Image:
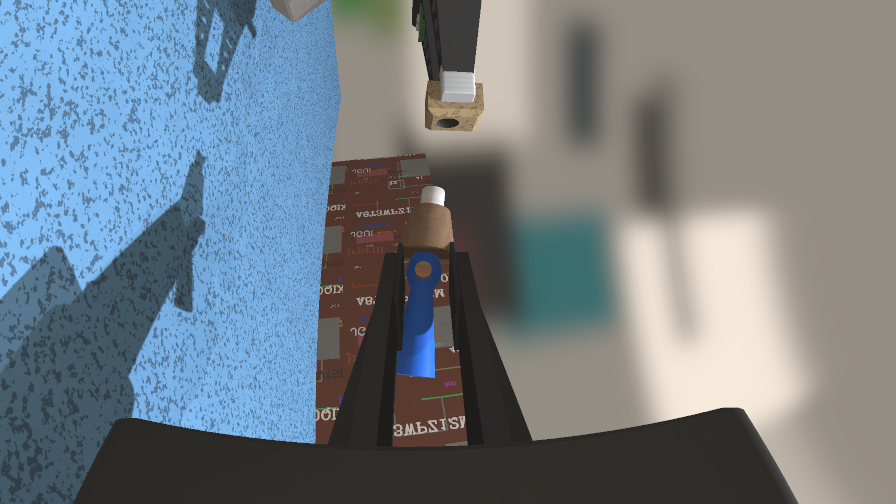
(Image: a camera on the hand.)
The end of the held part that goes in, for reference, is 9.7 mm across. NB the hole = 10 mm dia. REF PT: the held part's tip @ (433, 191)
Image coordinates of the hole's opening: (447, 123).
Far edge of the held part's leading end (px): (433, 196)
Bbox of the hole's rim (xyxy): [436, 118, 459, 127]
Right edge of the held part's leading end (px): (444, 192)
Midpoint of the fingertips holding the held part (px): (426, 267)
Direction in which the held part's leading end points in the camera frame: [0.10, -0.94, 0.34]
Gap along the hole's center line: 30.3 mm
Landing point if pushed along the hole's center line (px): (432, 125)

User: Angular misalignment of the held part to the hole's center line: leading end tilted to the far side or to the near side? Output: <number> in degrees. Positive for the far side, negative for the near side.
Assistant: 12

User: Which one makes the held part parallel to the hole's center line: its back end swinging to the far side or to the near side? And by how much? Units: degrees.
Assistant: 12° to the far side

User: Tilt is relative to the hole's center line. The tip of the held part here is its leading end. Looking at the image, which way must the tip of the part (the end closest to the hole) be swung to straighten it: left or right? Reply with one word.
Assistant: left

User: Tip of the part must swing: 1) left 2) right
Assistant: 1

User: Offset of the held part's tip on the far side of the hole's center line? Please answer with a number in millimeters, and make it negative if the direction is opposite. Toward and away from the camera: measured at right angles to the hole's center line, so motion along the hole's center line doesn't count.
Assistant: 2.4
